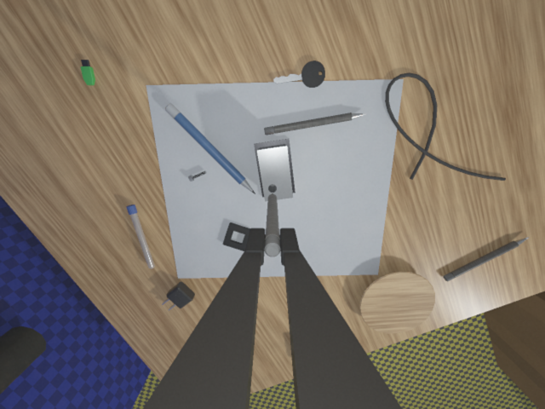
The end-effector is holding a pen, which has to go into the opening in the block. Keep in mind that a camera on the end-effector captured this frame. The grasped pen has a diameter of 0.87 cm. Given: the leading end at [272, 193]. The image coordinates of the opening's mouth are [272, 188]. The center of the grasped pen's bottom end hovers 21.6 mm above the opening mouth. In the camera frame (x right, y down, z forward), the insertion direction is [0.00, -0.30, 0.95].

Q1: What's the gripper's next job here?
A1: It's lined up and straight, so push it straight in.
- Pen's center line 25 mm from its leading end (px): [272, 200]
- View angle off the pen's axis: 15 deg
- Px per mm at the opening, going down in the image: 0.9
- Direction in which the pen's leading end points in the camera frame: [0.00, -0.30, 0.95]
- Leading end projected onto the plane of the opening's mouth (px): [272, 188]
